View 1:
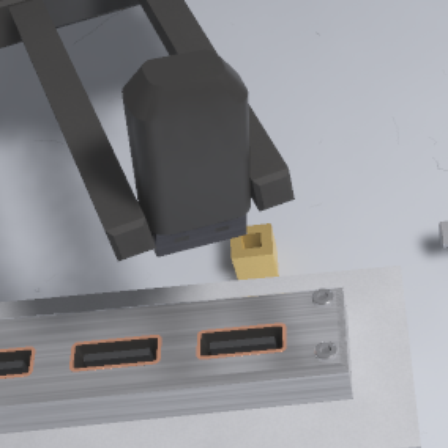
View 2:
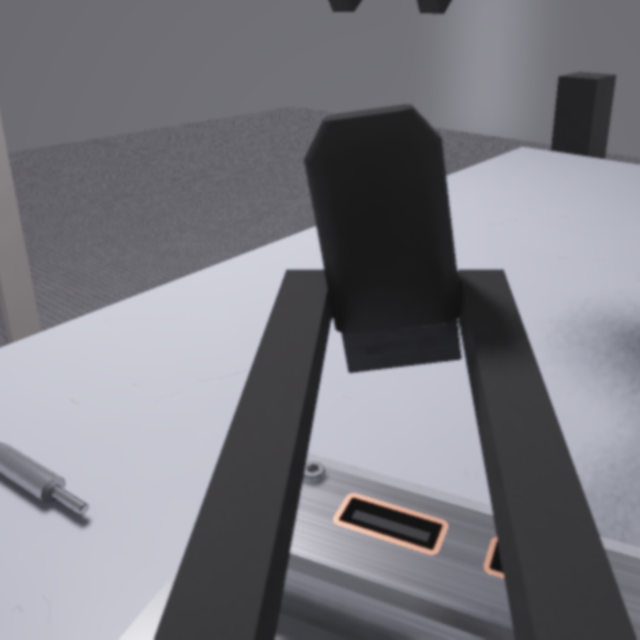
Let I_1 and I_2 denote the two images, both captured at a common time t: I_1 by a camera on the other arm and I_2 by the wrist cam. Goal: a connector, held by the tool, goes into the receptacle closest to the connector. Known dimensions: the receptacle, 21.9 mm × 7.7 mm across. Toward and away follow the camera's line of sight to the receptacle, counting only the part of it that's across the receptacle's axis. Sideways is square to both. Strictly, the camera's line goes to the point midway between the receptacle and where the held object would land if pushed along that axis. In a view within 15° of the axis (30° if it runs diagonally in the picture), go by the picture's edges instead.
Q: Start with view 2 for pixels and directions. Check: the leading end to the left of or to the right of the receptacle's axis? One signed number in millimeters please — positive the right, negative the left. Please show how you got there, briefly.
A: Leading end at x=404, y=357, receptacle at x=390, y=522
Gap along the axis ≈ 41.9 mm
Pushed straight in, it lands at x=400, y=528
Its miss has a component of 9.6 px to the right
Scale that way ≈ 4.64 px/mm
Offset = 9.6 / 4.64 = 2.1 mm
Answer: 2.1

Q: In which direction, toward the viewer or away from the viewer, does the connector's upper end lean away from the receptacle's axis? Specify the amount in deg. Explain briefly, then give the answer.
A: If it were straight, the connector would be seen about 59° from end-on
It's seen about 61° from end-on
Its upper end leans 61 - 59 = 2° away from the viewer, so its leading end points toward the viewer
Answer: 2° away

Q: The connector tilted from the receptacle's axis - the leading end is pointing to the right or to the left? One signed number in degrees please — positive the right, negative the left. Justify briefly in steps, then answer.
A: Leading end at x=404, y=357
30 mm back along its center line: x=382, y=209
If it were straight, that would be at x=408, y=209
The difference has a component of 26.4 px to the left
At about 5.64 px/mm, that's 26.4 / 5.64 = 4.7 mm
Its upper end leans asin(4.7 / 30) = 9° that way, so its leading end points to the right
Answer: 9

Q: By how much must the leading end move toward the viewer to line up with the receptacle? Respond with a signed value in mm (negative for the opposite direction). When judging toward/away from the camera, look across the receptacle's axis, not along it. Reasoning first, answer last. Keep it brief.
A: View 2: leading end at x=404, y=357, receptacle at x=390, y=522
View 1: leading end at x=197, y=235, receptacle at x=241, y=341
Let g be the gap along the axis, d the offset away from view 2's camera, and s the offset to the right in view 2
s ≈ 2.1 mm
In view 2 it looks 28.6 mm out along the axis: 0.71 g + 0.71 d - 0.01 s = 28.6
In view 1 it looks 26.5 mm out along the axis: 0.61 g - 0.79 d - 0.08 s = 26.5
Solving: g = 41.8 mm, d = -1.5 mm
Answer: -1.5

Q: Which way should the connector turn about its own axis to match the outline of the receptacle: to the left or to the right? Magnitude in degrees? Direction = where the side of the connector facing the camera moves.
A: 21° left

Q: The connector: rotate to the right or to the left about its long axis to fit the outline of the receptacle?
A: left
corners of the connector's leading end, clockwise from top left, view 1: x=146, y=235, x=236, y=213, x=248, y=235, x=157, y=258
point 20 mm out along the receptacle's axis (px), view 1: x=227, y=294
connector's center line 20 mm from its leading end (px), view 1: x=192, y=171
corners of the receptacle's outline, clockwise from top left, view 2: x=351, y=496, x=444, y=524, x=433, y=551, x=336, y=520
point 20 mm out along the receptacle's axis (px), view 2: x=392, y=446
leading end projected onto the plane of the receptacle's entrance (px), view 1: x=232, y=339

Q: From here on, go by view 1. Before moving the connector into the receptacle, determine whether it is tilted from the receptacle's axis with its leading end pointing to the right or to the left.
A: left

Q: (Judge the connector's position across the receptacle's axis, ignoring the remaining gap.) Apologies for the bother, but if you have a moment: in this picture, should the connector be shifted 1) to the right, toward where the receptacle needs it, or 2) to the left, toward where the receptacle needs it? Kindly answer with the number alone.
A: 1

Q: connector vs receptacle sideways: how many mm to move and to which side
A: 2.2 mm, right
